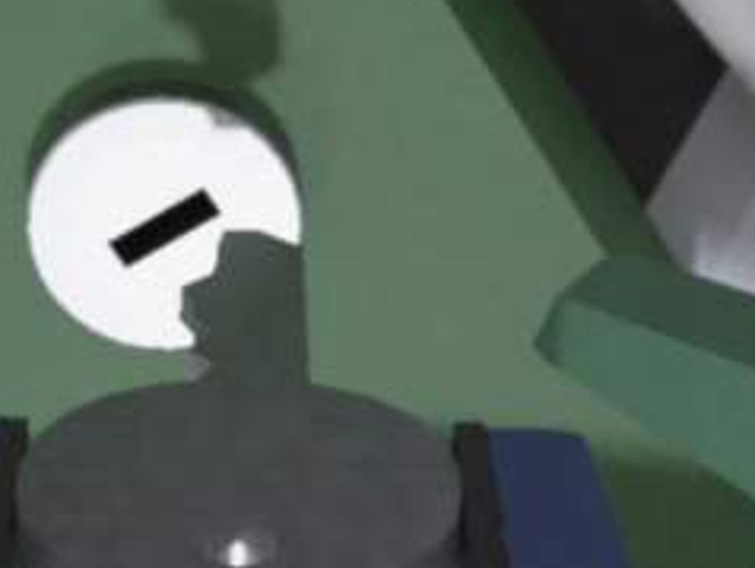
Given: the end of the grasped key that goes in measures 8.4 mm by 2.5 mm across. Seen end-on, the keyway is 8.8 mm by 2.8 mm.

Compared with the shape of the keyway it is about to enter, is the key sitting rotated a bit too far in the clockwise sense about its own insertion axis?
Yes
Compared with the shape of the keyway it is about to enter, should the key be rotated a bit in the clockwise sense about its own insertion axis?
No
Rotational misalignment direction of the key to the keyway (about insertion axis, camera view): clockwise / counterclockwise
clockwise
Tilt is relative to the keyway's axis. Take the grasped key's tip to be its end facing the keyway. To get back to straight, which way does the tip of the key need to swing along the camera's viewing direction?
Toward the camera
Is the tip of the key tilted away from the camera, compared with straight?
Yes
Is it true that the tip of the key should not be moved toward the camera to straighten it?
No
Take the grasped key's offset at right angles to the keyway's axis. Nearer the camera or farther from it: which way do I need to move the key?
Farther from it.
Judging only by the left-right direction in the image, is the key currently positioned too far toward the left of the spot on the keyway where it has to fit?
No
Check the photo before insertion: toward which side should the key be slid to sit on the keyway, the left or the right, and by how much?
The left, 5.6 mm
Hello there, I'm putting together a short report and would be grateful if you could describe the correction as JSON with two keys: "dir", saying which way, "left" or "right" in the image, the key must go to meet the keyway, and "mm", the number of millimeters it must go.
{"dir": "left", "mm": 5.6}
